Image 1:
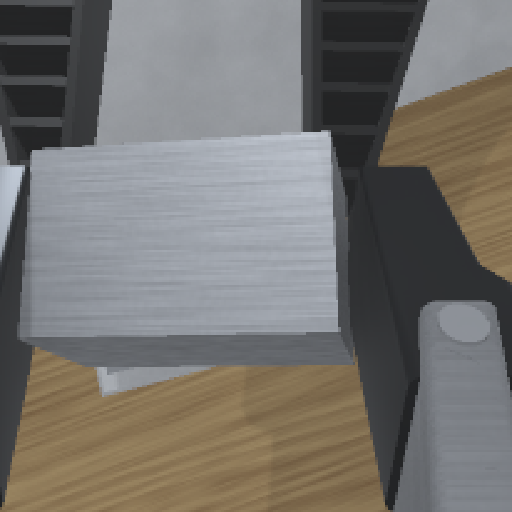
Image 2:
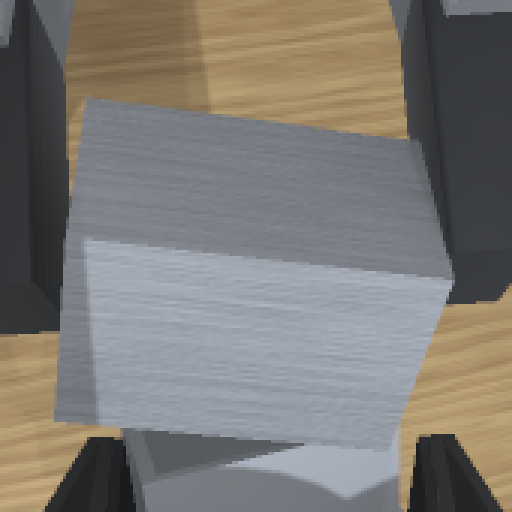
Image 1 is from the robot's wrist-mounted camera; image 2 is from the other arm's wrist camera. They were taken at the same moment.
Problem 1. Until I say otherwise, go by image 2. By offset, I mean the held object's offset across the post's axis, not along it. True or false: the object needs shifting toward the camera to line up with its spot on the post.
False
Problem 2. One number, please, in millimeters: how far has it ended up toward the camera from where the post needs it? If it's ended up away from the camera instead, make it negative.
+1 mm
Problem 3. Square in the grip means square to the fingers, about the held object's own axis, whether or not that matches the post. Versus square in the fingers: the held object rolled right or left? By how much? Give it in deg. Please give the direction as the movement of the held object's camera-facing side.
1° left
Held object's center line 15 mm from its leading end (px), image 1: [193, 255]
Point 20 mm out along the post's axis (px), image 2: [240, 261]
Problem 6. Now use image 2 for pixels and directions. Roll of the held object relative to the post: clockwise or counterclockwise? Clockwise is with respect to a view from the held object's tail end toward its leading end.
Clockwise
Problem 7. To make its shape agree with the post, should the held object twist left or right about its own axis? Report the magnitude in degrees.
14° right
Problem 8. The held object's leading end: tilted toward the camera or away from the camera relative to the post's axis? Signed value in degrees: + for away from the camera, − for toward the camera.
10
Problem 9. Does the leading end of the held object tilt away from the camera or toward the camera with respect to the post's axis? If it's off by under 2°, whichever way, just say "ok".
Away
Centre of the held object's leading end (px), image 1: [218, 282]
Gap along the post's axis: 7 mm
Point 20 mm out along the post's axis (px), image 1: [198, 283]
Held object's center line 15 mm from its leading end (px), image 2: [245, 262]
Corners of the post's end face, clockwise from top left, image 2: [115, 396], [350, 343], [399, 422], [141, 484]
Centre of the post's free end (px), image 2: [253, 409]
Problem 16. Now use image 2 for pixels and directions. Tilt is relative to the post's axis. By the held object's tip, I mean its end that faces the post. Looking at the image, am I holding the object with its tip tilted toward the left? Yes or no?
Yes
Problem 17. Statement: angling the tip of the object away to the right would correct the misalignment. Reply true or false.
true
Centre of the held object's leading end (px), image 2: [224, 363]
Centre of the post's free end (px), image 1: [196, 289]
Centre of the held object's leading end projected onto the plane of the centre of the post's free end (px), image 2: [229, 414]
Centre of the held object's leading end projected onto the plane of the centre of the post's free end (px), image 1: [216, 284]
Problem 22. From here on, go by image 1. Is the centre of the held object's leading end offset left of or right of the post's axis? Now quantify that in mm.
3 mm right
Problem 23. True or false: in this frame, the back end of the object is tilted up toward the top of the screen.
True
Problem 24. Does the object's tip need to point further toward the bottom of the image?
No
